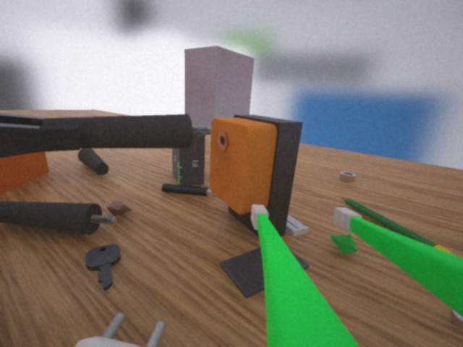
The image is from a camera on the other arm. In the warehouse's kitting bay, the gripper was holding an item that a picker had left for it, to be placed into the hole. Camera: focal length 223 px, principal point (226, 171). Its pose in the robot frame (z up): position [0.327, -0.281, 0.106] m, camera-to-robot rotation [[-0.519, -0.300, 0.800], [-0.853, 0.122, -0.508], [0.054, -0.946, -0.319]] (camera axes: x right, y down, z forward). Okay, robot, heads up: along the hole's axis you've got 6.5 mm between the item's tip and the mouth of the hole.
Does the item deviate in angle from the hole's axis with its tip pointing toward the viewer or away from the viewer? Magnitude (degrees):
3° toward
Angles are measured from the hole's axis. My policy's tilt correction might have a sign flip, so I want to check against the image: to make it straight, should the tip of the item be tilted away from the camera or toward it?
The tip should be tilted away from the camera.
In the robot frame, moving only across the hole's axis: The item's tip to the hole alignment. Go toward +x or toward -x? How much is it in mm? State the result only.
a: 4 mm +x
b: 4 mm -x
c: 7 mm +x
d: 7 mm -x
d
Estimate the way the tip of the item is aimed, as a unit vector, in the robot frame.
[-0.05, -1.00, -0.01]
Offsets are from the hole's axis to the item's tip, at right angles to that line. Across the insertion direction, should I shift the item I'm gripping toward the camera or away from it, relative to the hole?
I should shift it toward the camera.
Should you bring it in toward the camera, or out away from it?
In toward the camera
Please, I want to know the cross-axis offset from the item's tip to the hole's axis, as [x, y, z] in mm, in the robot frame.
[-7.2, 0.0, -6.2]
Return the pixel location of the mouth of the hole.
(221, 140)
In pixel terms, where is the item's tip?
(209, 131)
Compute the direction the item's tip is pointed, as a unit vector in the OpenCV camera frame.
[0.88, -0.10, 0.47]
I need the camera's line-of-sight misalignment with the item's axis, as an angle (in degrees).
66
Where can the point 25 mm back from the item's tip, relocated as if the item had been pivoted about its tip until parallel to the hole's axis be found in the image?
(176, 132)
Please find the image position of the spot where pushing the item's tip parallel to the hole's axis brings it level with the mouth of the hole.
(217, 130)
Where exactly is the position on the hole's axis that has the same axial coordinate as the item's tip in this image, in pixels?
(214, 141)
